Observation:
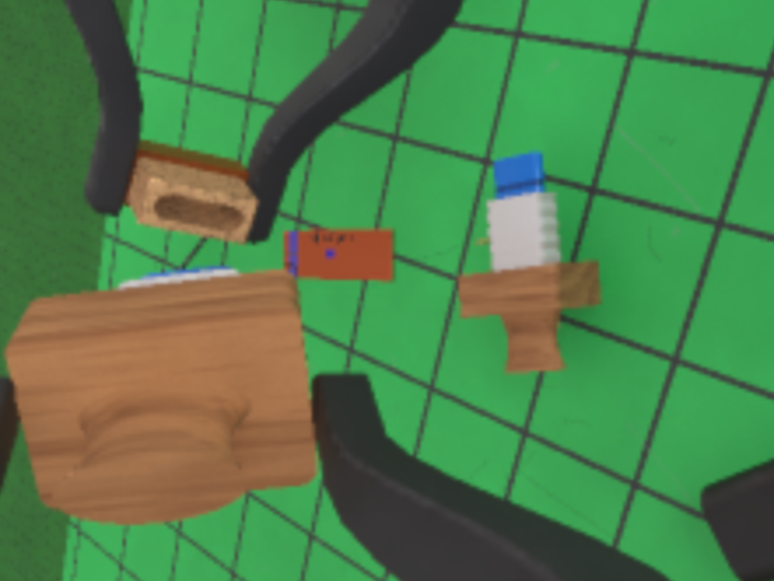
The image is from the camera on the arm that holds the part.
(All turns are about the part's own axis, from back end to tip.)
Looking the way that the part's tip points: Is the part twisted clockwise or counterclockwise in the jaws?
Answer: counterclockwise
